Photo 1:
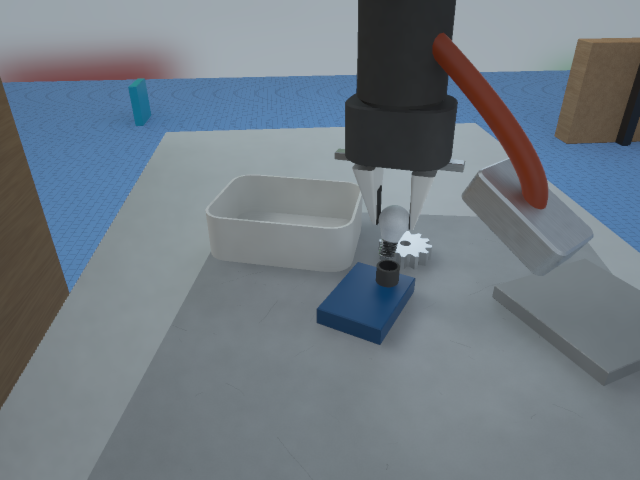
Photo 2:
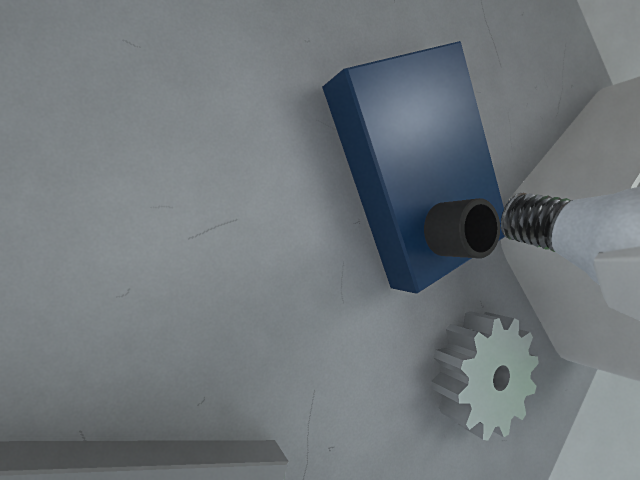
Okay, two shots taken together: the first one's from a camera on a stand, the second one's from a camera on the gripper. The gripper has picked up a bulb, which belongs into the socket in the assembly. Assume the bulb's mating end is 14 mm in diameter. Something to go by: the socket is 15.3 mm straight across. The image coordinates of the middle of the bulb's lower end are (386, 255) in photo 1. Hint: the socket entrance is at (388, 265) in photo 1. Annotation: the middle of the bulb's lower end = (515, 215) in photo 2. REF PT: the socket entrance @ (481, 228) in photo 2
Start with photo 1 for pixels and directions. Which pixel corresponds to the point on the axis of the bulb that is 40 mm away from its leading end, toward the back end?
(397, 207)
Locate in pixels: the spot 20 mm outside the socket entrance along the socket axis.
(390, 244)
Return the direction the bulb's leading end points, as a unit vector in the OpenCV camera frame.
[-0.17, 0.93, 0.32]
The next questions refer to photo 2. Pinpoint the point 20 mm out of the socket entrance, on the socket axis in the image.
(548, 226)
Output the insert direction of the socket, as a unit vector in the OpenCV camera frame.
[-0.45, -0.01, 0.89]
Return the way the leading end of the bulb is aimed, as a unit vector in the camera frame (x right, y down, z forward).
[-0.47, -0.27, 0.84]
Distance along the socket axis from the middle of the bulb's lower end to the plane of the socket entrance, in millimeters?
11 mm
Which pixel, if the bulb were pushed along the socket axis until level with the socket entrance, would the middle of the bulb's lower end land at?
(481, 217)
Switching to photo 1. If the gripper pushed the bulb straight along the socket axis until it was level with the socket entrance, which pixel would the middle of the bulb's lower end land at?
(385, 267)
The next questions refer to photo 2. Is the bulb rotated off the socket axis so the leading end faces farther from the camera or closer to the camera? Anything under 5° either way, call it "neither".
neither
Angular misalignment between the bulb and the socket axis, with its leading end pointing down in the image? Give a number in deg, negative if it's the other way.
-14.8
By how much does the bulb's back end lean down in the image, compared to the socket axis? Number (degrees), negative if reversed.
14.8
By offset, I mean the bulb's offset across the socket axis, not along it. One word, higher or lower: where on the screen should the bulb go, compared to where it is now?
lower
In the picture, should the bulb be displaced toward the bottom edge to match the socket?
Yes
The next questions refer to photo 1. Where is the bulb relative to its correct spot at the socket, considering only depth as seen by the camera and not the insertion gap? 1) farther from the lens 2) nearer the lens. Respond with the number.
2
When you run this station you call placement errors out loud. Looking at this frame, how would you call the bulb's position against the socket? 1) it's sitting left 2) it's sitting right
1
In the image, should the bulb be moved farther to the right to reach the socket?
Yes
